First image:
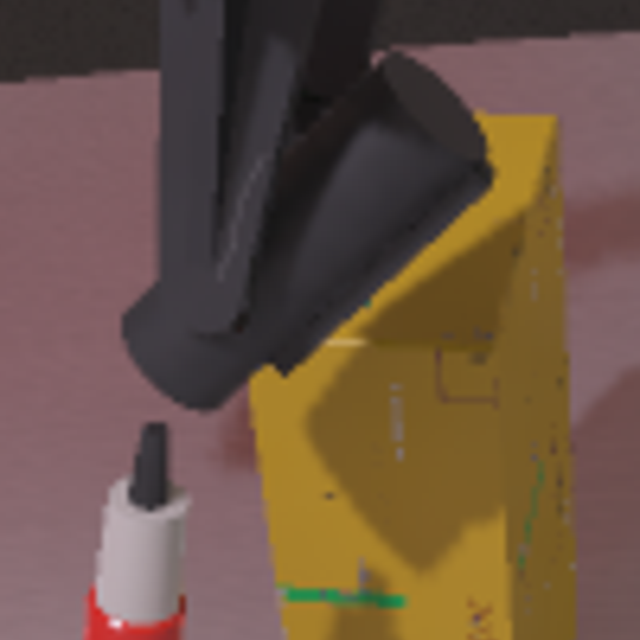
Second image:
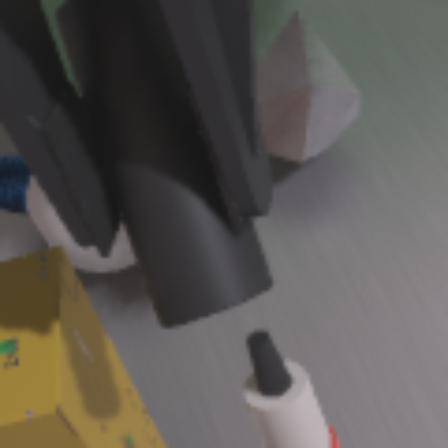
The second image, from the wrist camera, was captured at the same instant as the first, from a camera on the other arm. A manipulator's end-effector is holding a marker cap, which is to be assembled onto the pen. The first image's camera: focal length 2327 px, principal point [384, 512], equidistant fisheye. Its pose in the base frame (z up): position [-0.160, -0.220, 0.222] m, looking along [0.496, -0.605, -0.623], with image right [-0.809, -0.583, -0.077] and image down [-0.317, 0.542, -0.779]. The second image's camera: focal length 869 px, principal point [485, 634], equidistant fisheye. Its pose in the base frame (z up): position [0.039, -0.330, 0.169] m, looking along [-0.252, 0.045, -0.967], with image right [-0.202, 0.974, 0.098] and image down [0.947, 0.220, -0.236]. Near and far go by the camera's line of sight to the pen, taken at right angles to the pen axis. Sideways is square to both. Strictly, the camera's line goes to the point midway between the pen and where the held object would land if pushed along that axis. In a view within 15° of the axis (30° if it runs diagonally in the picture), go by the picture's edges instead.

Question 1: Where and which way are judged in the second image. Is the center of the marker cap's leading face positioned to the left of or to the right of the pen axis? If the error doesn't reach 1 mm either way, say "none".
Left
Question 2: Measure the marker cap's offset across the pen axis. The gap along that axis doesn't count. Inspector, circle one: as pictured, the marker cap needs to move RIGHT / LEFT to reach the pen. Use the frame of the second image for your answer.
Right
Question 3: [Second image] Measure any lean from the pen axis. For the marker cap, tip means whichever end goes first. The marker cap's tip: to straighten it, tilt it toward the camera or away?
Away, by 34°.
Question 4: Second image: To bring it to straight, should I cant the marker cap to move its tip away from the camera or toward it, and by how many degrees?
Tip away from the camera, 34°
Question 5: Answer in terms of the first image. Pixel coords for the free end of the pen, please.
[156, 428]
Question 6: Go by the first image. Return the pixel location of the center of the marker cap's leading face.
[171, 359]
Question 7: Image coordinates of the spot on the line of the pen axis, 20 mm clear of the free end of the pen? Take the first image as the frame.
[175, 265]
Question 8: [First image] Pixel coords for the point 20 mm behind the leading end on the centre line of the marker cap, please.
[296, 239]
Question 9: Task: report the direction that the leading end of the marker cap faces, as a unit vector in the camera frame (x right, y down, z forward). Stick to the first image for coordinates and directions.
[-0.68, 0.59, 0.45]
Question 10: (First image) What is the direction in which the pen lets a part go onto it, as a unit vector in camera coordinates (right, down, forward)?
[-0.15, 0.81, 0.57]
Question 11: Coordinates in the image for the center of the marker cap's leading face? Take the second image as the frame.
[217, 306]
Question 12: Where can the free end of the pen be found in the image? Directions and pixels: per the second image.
[257, 338]
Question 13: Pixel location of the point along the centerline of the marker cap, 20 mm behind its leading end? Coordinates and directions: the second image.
[164, 152]
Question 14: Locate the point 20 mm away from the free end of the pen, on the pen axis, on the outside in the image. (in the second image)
[212, 216]
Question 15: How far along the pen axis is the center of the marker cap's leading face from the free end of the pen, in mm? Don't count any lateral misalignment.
6.8 mm
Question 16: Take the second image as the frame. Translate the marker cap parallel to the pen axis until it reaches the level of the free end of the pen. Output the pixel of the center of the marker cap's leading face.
[233, 344]
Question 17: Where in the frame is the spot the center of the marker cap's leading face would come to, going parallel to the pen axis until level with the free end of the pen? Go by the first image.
[165, 413]
